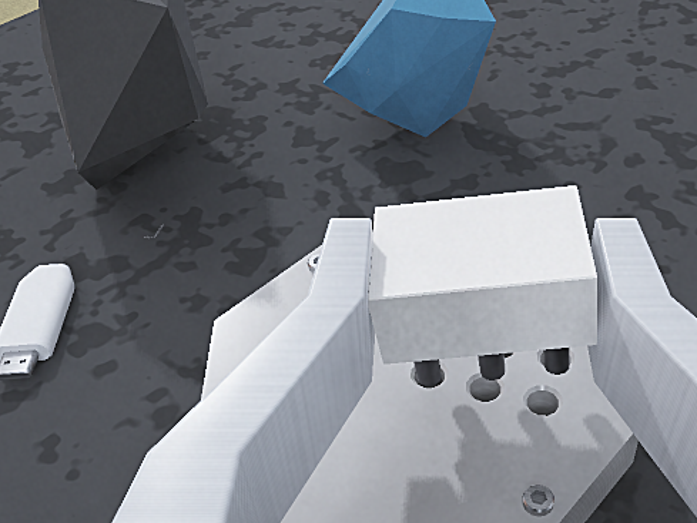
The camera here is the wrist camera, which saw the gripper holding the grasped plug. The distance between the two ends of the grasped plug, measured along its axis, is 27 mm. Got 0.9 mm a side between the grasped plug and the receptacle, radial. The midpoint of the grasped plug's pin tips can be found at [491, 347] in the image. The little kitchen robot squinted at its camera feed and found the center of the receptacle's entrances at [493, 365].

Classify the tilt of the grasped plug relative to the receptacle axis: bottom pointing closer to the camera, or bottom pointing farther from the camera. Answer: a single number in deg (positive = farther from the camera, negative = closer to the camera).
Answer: -1
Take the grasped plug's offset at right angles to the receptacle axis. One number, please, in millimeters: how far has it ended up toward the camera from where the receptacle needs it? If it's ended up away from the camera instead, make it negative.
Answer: +6 mm
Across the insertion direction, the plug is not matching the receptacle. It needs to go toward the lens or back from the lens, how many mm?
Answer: Back from the lens, 6 mm.
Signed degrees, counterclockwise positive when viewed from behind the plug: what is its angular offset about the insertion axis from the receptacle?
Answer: +19
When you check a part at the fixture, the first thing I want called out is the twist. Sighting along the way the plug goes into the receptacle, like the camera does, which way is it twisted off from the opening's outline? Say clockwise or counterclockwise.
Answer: counterclockwise
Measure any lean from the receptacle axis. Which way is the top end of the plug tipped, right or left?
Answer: It's tipped left.
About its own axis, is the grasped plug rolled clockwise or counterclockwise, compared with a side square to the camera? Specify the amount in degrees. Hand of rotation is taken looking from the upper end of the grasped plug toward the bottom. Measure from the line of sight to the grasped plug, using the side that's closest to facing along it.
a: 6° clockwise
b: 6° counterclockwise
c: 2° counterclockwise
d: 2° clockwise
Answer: d
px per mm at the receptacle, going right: 4.8
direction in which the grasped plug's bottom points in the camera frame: [0.14, 0.73, 0.66]
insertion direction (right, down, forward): [0.03, 0.72, 0.69]
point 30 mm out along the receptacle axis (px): [496, 258]
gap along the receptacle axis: 0.012 m
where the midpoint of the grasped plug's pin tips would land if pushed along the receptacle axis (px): [490, 387]
